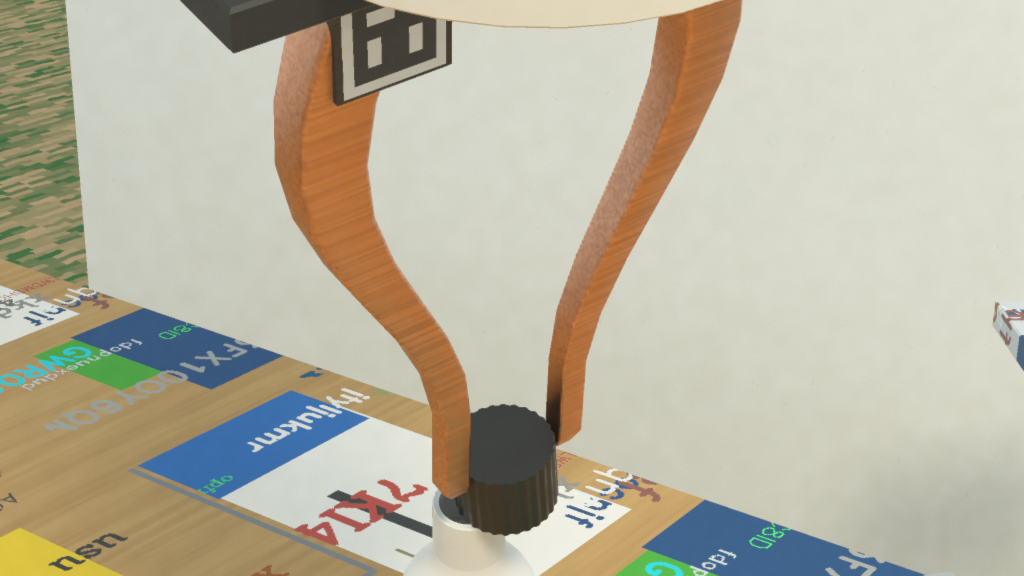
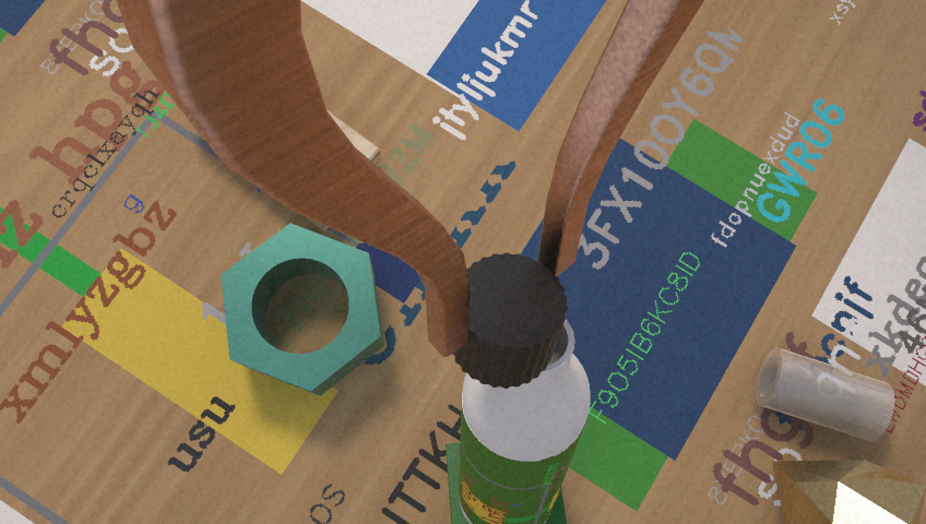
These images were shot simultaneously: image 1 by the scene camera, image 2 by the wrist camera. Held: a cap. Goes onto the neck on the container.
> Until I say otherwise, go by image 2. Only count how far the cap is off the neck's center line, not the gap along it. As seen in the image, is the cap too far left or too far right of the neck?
Too far left

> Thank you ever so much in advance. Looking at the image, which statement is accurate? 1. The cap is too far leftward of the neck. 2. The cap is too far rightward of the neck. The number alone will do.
1

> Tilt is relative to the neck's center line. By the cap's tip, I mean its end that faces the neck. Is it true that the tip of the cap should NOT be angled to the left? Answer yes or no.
yes

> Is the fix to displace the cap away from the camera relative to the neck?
Yes

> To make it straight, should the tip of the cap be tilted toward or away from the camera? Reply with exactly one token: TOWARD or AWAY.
AWAY

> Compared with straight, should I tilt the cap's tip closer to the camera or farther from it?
Farther from the camera.

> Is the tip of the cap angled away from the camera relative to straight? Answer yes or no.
no
